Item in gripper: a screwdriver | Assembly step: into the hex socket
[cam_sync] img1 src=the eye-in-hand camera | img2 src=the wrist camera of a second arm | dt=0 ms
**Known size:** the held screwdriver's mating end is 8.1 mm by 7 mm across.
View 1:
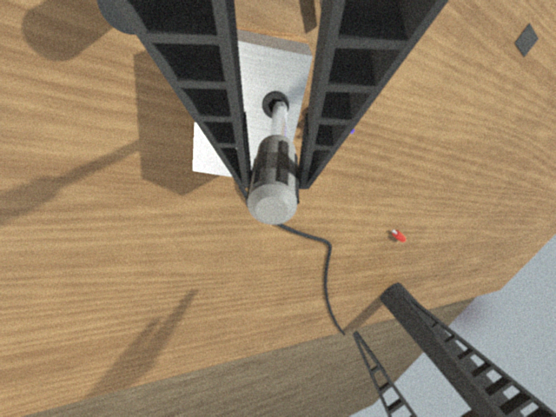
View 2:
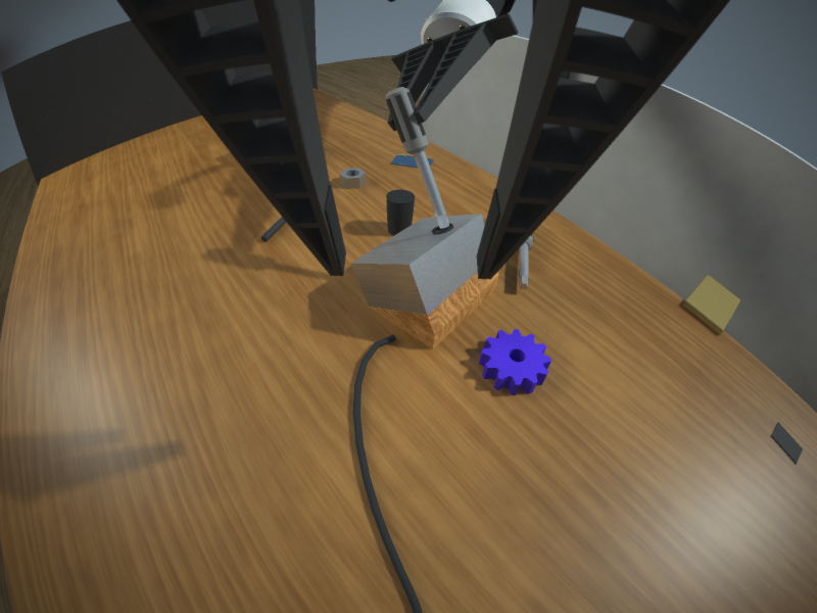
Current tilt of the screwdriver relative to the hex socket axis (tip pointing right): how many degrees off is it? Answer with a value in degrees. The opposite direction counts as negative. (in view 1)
1
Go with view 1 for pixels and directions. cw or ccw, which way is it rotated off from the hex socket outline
ccw
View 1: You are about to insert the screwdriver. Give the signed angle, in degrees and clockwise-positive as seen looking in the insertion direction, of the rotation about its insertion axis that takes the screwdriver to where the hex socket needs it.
+9°
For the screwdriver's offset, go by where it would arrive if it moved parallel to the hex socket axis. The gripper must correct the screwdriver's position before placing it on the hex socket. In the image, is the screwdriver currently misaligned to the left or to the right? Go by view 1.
To the right
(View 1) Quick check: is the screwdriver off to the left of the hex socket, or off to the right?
It's off to the right.
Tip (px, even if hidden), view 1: (280, 107)
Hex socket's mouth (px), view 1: (275, 105)
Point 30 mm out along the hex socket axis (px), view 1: (274, 125)
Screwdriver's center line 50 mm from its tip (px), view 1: (277, 142)
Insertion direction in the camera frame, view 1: [0.01, -0.59, 0.81]
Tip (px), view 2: (444, 227)
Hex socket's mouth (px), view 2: (442, 227)
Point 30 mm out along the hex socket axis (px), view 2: (429, 189)
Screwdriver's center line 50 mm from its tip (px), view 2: (422, 162)
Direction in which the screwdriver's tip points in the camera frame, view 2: [0.33, 0.86, 0.39]
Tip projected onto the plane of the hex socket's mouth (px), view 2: (444, 227)
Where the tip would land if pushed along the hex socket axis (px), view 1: (280, 107)
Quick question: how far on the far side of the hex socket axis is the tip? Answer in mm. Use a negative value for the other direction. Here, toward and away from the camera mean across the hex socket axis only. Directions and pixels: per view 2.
-2.1
